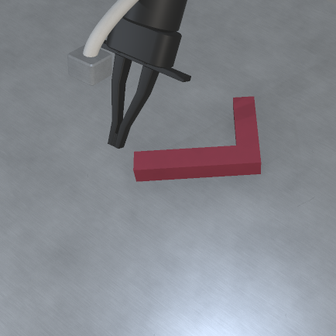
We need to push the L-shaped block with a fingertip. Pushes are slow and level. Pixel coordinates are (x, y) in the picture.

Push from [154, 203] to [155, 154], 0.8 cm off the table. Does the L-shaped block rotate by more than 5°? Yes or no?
Yes
